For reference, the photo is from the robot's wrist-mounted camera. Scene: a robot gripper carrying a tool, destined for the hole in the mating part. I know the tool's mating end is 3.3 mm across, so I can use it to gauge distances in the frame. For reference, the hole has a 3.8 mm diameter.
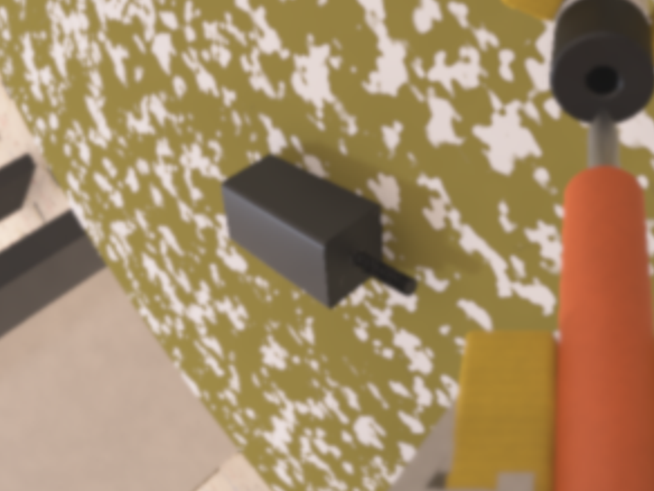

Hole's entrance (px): (602, 82)
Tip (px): (603, 109)
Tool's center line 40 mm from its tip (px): (608, 388)
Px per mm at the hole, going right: 9.0
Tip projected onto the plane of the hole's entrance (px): (603, 106)
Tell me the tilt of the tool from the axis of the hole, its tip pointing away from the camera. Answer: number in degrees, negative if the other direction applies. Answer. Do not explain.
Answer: 0
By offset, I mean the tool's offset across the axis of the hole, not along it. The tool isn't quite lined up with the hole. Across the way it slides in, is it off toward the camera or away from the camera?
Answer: away
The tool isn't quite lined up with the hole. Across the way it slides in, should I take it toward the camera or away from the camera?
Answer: toward
